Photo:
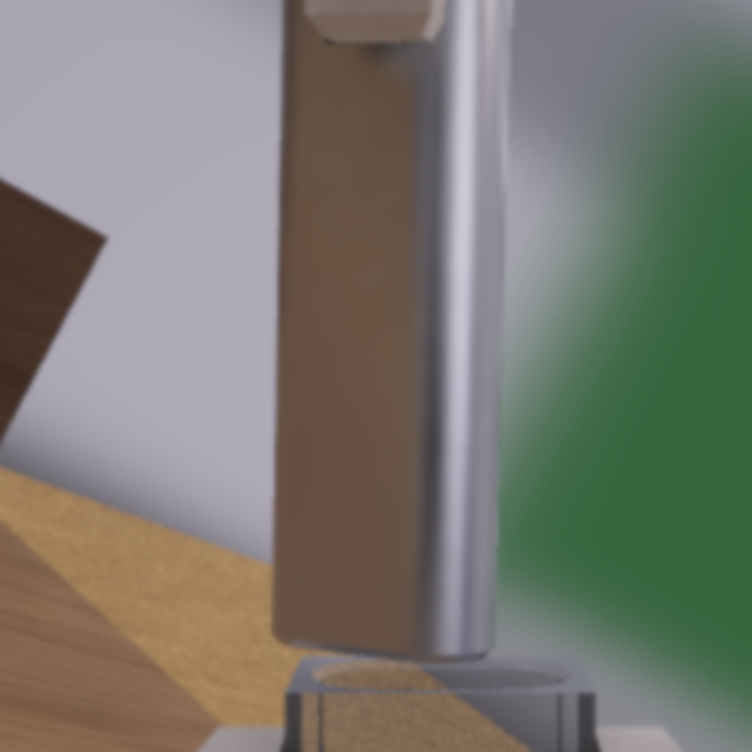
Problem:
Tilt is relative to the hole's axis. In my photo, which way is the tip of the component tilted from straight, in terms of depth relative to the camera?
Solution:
Toward the camera
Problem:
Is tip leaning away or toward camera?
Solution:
toward
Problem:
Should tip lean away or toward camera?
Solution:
away
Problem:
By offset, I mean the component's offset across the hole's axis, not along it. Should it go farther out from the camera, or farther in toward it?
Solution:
Farther out from the camera, 4 mm.
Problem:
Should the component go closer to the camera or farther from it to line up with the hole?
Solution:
Farther
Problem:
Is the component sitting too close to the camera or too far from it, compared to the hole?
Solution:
Too close
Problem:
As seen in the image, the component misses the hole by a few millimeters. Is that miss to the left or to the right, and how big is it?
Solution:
To the left, 5 mm
